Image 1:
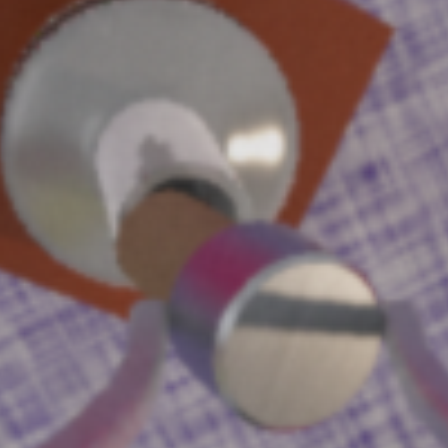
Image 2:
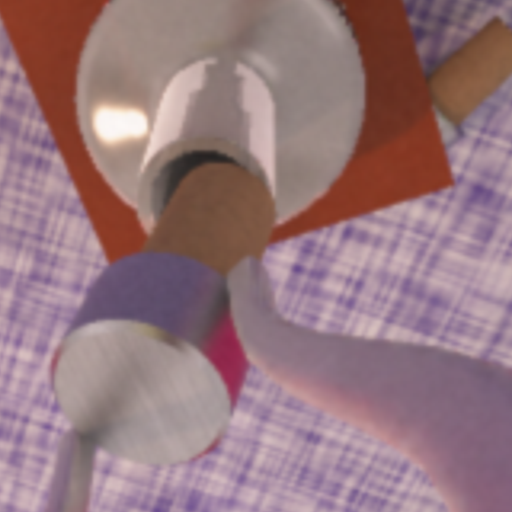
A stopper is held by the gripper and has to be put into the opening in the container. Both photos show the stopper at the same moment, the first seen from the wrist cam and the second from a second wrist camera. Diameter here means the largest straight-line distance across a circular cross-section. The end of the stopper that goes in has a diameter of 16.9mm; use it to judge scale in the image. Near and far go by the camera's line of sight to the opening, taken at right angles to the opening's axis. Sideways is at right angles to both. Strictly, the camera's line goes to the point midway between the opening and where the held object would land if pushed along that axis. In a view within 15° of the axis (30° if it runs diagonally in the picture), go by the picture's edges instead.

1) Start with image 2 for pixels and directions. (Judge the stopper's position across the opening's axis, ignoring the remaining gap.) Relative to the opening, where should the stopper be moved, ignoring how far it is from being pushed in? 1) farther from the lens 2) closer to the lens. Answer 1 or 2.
1

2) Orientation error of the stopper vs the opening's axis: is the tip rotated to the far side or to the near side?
near side

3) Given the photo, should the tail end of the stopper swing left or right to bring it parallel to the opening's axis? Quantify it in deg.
10.5 degrees right

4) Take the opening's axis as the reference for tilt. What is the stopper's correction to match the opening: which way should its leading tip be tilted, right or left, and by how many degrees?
Left, 10.5 degrees

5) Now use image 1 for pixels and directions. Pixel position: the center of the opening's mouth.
[186, 229]

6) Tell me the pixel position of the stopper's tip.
[163, 241]

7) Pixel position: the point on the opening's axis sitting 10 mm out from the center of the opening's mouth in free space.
[194, 249]

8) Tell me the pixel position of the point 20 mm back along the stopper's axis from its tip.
[219, 283]

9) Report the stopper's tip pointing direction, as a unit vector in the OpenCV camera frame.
[-0.41, -0.26, 0.87]

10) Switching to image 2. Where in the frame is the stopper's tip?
[225, 208]

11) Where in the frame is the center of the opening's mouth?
[203, 202]

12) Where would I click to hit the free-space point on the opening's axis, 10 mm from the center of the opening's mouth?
[200, 226]

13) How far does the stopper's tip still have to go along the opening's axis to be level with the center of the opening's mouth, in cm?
0.87 cm

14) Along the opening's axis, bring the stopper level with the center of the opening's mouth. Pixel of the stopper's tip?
[227, 187]

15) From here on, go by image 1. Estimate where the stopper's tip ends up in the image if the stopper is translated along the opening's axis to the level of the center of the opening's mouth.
[157, 224]

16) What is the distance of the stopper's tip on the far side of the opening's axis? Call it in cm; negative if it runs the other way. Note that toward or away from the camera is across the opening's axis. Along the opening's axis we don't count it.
-0.25

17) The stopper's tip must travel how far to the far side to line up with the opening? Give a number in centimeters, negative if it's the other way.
0.25
